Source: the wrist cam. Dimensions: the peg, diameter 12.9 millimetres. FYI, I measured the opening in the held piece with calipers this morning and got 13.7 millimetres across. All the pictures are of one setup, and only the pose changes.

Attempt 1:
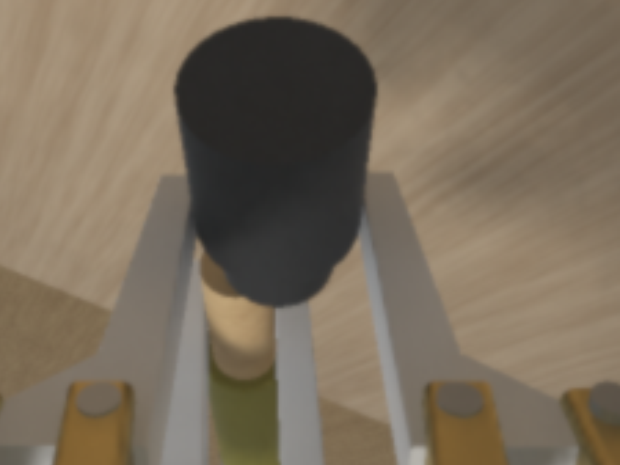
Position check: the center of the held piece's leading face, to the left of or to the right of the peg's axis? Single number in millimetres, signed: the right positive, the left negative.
+7.1
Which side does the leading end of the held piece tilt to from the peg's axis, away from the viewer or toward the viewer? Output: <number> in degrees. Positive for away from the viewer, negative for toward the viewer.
0.0
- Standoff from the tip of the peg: 1.9 mm

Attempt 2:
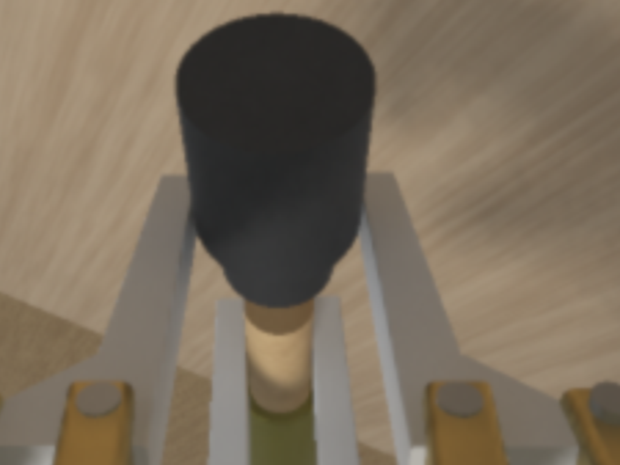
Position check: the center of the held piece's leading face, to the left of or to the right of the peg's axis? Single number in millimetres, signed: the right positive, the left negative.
0.0
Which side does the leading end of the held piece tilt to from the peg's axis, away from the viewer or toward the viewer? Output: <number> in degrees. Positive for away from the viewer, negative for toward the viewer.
0.0
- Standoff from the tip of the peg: 14.4 mm

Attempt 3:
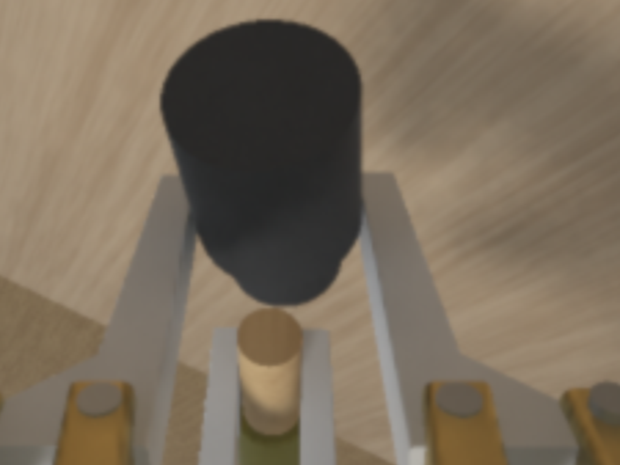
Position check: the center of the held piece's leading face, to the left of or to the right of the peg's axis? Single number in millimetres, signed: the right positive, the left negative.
+3.3
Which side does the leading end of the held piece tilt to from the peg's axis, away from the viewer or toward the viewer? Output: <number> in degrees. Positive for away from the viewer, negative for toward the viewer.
+3.2
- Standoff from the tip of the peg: 27.5 mm

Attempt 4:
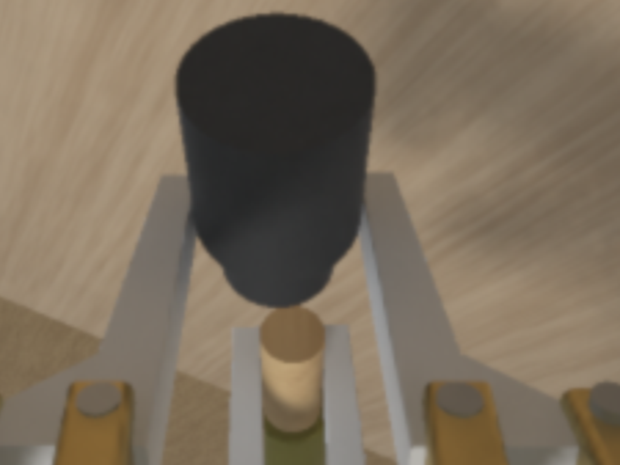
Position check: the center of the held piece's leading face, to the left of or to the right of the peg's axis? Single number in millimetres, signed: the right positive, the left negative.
-2.6
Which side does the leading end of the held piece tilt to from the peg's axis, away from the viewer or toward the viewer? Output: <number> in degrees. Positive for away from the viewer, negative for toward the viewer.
0.0
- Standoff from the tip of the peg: 28.6 mm

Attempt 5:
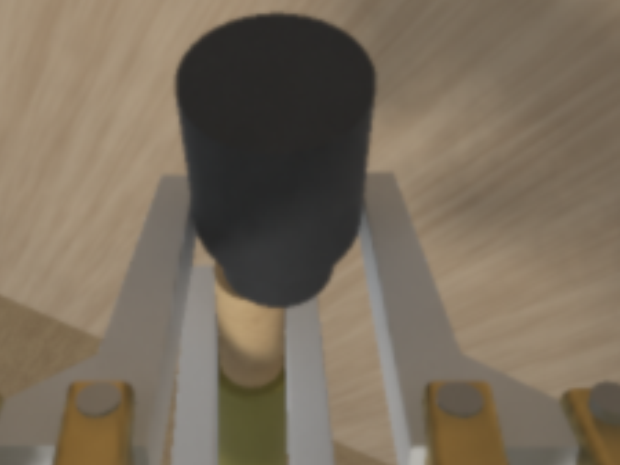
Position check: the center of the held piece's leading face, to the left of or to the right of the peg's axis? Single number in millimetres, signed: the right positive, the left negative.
+4.7
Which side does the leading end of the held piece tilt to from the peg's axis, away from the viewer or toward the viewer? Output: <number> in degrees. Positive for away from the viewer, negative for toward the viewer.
+0.3
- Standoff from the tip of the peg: 4.9 mm

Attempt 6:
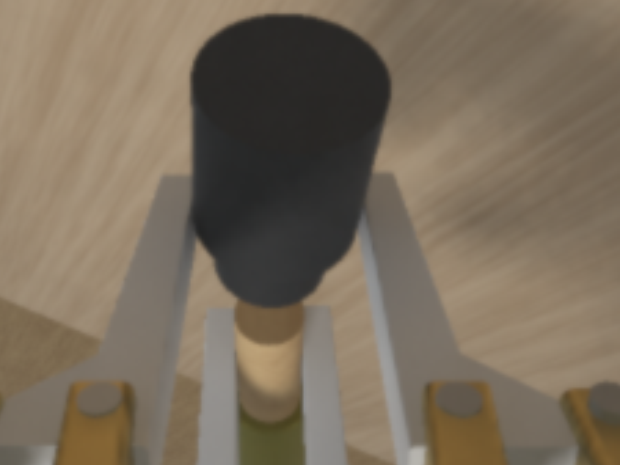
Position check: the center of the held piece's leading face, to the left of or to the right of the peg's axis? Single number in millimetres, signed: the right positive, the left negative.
+0.1
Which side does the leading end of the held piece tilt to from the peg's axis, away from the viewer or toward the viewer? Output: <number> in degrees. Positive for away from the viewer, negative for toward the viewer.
0.0
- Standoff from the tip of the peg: 14.8 mm

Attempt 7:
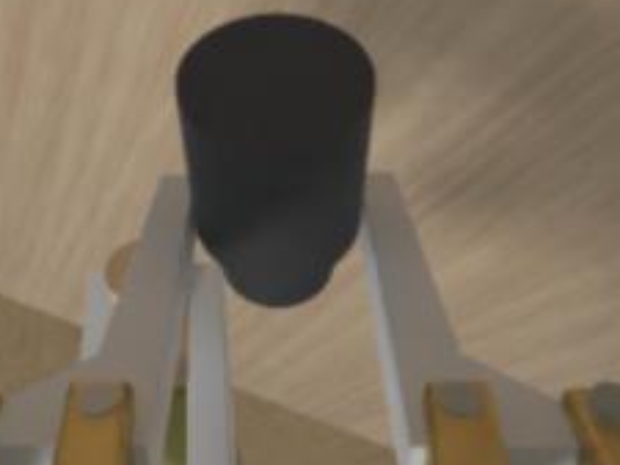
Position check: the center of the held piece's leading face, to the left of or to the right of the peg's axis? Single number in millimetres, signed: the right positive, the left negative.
+22.9
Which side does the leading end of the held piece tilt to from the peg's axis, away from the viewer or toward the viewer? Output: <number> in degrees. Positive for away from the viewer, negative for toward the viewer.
+0.5
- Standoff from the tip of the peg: 0.5 mm

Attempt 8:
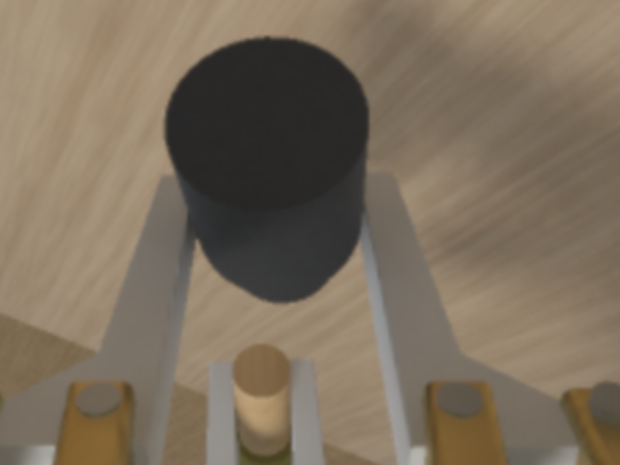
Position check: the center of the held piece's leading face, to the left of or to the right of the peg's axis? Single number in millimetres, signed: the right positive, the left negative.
+4.8
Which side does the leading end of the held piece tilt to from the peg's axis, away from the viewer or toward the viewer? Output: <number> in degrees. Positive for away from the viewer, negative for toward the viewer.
+10.8
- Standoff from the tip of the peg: 50.0 mm
